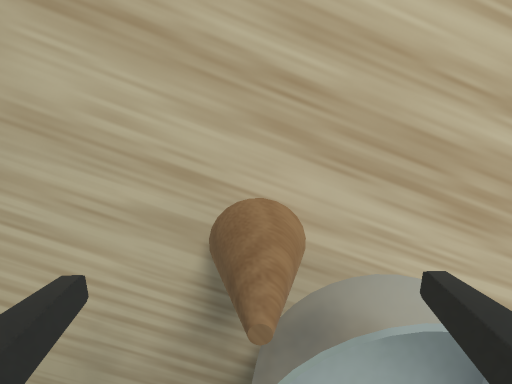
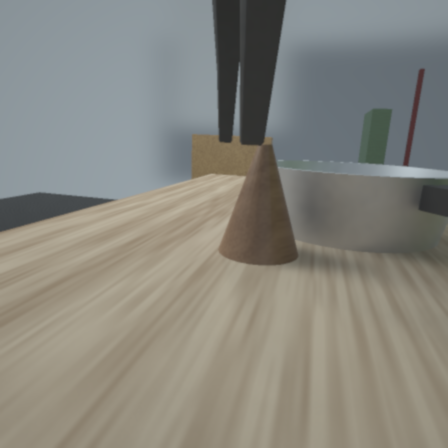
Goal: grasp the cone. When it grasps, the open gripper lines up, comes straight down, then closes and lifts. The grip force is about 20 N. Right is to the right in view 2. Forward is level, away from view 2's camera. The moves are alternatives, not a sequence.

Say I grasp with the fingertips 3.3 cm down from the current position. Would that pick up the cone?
No.

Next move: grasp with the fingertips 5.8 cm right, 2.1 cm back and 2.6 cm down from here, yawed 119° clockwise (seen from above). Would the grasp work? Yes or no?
No

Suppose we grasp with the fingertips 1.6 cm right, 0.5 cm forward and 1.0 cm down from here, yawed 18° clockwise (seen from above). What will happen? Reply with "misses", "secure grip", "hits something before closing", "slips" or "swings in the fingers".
secure grip

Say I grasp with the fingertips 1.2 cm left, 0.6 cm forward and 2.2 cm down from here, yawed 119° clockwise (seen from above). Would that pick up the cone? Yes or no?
No

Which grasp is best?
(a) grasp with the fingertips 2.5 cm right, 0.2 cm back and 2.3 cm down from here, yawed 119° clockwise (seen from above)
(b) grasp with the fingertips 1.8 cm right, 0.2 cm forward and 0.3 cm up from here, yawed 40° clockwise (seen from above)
(a)
